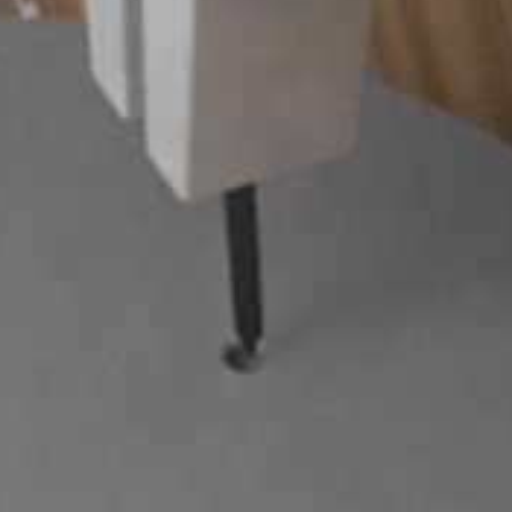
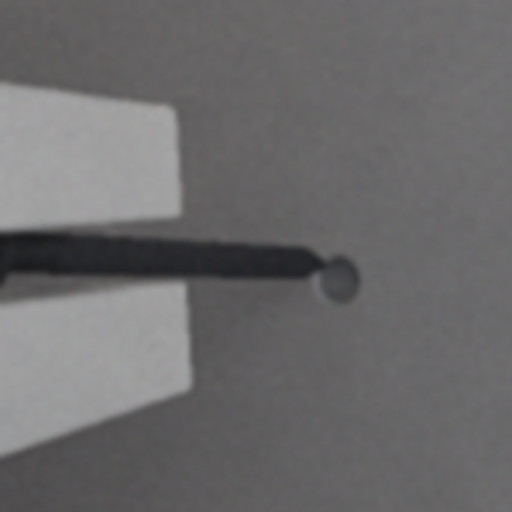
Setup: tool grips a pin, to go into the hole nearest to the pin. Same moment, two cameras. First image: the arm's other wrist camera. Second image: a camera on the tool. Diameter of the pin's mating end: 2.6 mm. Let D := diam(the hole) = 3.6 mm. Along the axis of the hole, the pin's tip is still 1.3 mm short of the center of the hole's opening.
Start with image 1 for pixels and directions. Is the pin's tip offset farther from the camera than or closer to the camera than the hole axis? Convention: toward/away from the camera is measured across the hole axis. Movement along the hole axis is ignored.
closer
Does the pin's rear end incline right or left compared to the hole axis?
left
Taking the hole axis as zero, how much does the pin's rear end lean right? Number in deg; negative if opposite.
-3
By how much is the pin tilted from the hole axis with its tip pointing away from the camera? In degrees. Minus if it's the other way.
8
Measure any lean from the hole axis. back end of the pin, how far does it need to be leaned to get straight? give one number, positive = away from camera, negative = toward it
+8°
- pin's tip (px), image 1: (251, 355)
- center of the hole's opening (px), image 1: (245, 355)
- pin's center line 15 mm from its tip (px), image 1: (243, 245)
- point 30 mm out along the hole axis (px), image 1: (247, 83)
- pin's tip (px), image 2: (326, 264)
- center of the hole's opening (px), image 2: (336, 280)
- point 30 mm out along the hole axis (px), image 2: (47, 326)
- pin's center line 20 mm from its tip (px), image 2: (175, 258)
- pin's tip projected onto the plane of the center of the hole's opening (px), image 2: (336, 262)
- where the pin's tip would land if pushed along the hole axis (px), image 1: (250, 366)
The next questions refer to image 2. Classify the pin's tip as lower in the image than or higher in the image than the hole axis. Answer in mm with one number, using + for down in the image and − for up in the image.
-1.4
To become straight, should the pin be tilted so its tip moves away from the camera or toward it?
It should be tilted so its tip moves toward the camera.
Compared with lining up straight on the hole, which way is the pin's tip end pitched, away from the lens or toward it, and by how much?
Away from the lens, 7°
